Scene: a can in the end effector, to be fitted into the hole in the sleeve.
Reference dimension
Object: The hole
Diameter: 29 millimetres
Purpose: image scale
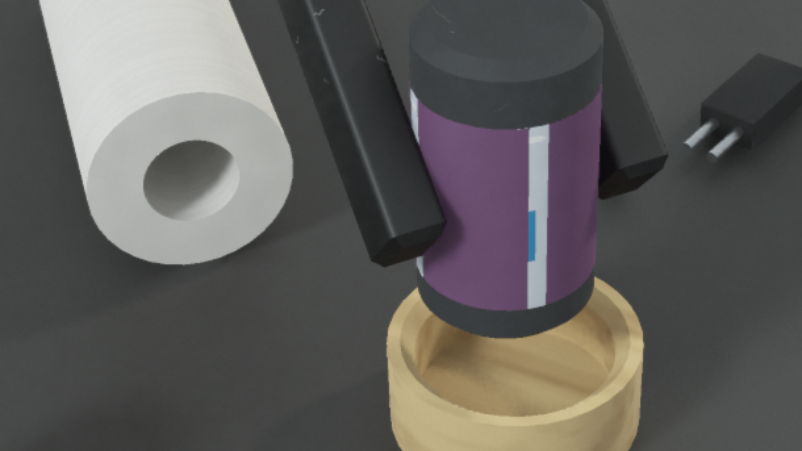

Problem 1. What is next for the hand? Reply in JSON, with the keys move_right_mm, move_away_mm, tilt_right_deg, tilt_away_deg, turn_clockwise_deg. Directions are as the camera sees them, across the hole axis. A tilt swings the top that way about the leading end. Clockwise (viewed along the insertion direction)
{"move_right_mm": 1.3, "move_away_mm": 1.3, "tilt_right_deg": 0, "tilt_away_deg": 0, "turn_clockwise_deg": 0}
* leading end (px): (505, 290)
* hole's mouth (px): (515, 337)
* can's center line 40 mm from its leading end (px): (505, 44)
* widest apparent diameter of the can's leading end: 147 px
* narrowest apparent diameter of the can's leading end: 93 px
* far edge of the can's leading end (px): (505, 245)
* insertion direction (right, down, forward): [0.00, 0.82, 0.57]
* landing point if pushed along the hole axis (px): (505, 343)
